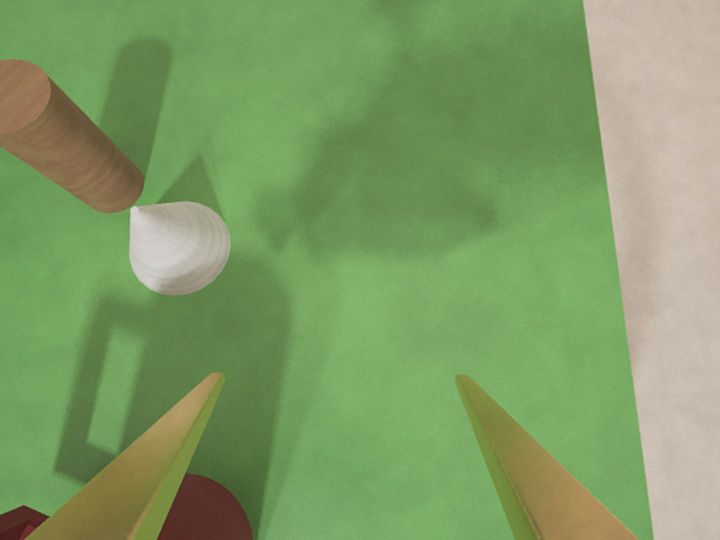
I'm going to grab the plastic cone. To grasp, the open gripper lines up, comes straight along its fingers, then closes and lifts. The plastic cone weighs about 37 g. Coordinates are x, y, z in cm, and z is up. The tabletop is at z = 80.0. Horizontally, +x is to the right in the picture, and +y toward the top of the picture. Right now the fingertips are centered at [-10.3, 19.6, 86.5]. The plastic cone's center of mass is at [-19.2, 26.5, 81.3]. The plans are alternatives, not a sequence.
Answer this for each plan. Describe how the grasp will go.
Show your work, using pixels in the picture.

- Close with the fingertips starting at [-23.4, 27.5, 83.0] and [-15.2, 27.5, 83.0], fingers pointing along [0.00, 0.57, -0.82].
Open fingertips: [68, 204] and [242, 209]
Their height above the table: 3.0 cm
Way in: clear.
The fingers overlap it by 2.3 cm from their tips.
They meet a corner or a slope.
That's too steep for friction to hold.
Answer: It slips out of the fingers as they lift.

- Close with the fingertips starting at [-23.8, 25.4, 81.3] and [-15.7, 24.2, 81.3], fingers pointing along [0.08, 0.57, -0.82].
Open fingertips: [73, 258] and [235, 282]
Their height above the table: 1.3 cm
Way in: clear.
The fingers overlap it by 0.4 cm from their tips.
They only catch its edge, so the first finger pushes it aside.
Answer: A finger catches its edge, and pushes it aside.
